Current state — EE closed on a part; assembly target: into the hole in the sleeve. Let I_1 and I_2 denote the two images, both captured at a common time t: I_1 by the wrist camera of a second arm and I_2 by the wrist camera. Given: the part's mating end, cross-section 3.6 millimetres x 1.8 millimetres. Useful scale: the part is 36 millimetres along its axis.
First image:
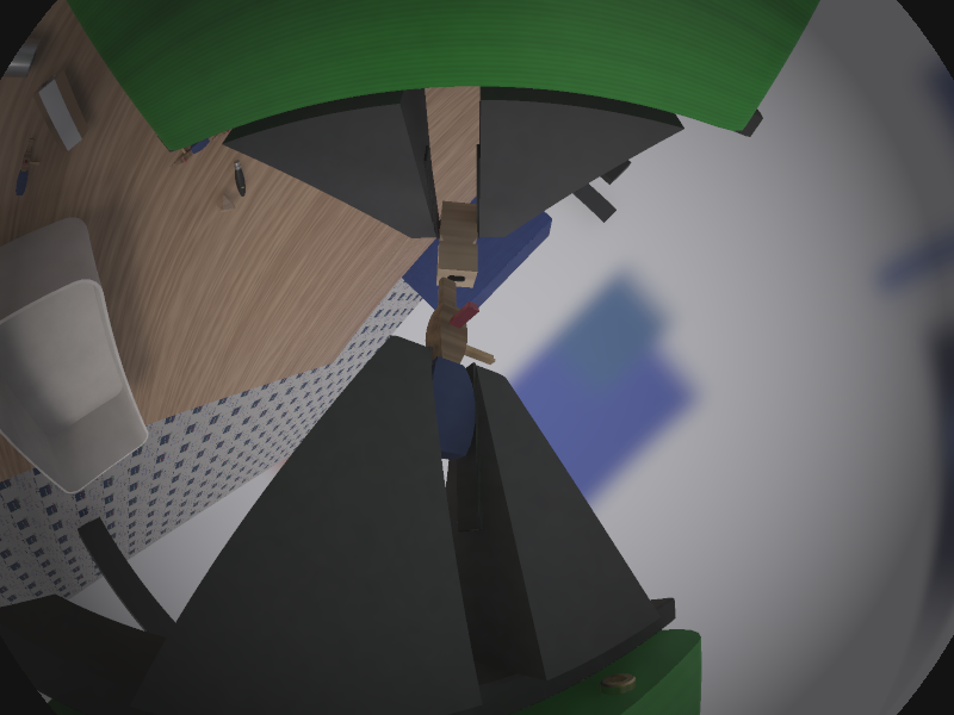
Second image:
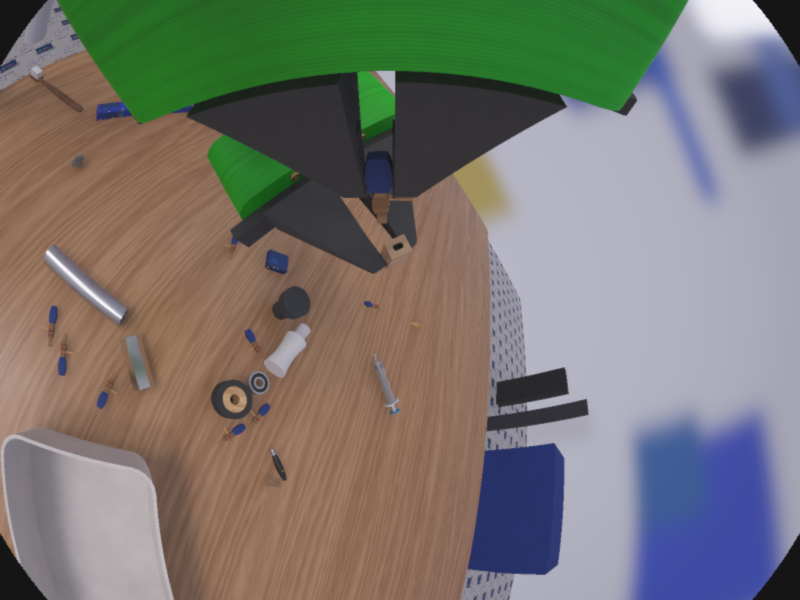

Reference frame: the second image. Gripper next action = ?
Tilt the part's back end 10° right and 9° closer to the camera, pivoting on its leading end. Roll it 28° counterclockwise, as seen from its back end. Move the part 9.1 mm right and 5.0 mm closer to the camera. Then guide it straight in.
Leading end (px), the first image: [447, 282]
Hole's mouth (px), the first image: [456, 278]
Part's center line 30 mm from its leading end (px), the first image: [445, 420]
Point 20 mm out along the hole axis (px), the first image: [454, 357]
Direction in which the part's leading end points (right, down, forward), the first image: [-0.04, -0.84, 0.54]
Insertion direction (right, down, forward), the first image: [-0.01, -0.95, 0.32]
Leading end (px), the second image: [382, 221]
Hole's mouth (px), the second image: [398, 246]
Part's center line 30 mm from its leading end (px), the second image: [378, 168]
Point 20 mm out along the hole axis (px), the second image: [406, 231]
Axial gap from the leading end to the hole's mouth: 7.3 mm
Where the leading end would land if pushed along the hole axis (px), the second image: [380, 227]
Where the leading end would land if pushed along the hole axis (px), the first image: [448, 253]
